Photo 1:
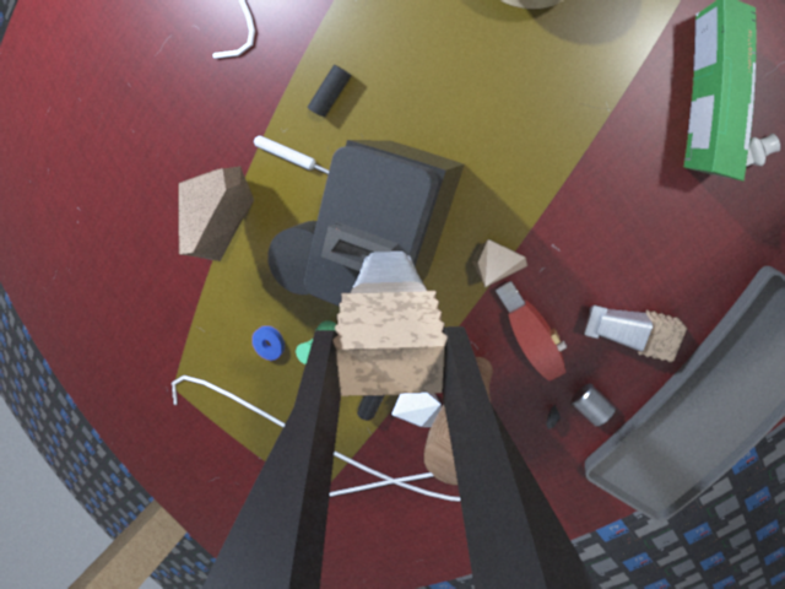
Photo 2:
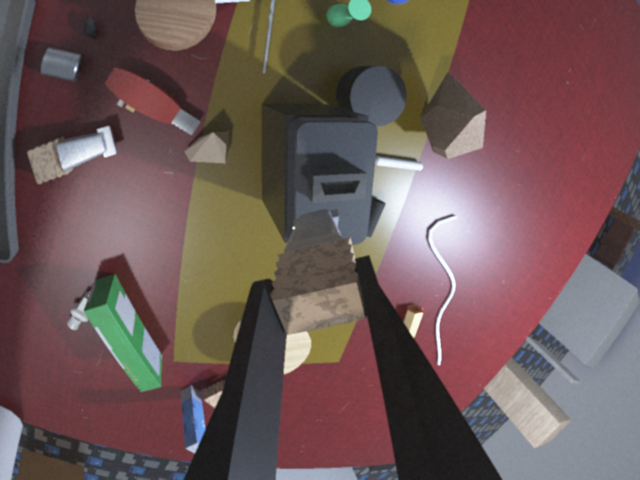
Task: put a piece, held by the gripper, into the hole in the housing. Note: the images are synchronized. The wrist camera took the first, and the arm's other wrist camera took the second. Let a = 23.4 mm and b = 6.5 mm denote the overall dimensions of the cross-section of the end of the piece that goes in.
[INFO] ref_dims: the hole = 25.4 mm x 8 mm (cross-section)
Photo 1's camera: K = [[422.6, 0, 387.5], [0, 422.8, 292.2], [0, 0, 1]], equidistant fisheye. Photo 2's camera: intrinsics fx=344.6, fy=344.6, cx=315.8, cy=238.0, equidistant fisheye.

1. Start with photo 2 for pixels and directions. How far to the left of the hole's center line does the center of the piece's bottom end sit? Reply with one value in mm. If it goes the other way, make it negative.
21.7

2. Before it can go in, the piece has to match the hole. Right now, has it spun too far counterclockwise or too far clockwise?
counterclockwise

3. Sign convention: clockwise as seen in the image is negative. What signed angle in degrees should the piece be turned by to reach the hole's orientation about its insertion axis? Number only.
-17

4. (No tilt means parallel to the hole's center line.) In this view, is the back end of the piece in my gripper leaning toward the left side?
Yes

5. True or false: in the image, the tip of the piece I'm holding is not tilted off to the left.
True

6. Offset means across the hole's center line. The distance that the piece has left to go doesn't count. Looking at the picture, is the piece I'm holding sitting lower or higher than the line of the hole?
lower

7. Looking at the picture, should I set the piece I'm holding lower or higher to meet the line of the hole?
higher
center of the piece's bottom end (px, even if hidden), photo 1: [387, 262]
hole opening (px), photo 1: [355, 252]
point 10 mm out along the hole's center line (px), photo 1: [347, 258]
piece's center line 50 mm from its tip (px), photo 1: [389, 322]
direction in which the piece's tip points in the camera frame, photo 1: [-0.01, -0.44, 0.90]
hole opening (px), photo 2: [340, 187]
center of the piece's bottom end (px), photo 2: [317, 219]
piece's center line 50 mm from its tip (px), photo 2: [318, 269]
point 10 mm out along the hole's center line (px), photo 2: [347, 193]
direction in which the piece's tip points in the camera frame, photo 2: [-0.01, -0.44, 0.90]
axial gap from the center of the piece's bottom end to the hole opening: 21.4 mm
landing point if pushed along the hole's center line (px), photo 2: [305, 205]
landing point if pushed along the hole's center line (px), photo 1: [400, 250]
